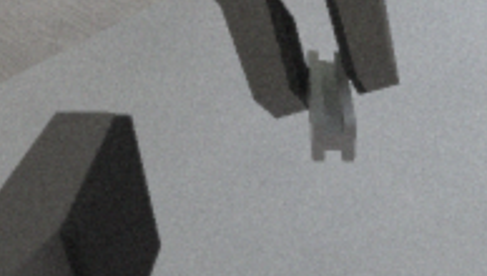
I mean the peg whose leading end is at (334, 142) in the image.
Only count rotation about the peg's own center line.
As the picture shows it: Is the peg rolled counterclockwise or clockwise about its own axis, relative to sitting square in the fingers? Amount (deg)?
20° clockwise
